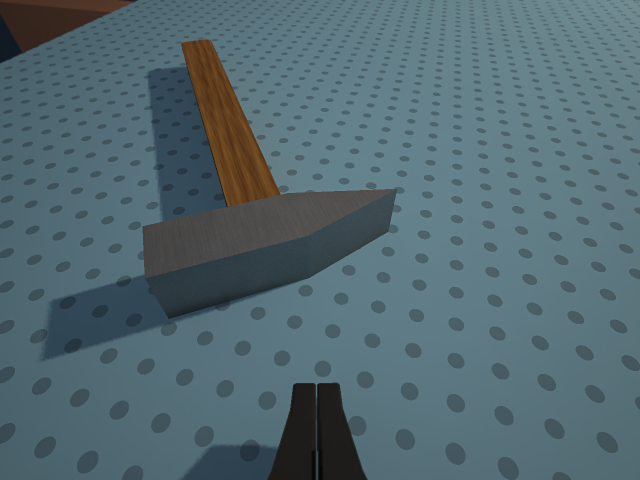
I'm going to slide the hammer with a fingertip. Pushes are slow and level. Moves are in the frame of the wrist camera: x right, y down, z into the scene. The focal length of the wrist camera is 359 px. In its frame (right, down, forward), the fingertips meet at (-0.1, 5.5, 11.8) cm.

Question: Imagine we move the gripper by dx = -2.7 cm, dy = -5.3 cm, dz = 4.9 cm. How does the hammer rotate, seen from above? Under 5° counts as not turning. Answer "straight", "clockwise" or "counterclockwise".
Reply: straight

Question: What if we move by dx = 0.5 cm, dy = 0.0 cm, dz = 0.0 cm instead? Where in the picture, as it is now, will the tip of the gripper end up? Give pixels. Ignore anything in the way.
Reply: (331, 408)

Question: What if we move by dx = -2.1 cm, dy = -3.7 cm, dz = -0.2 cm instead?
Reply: (252, 296)
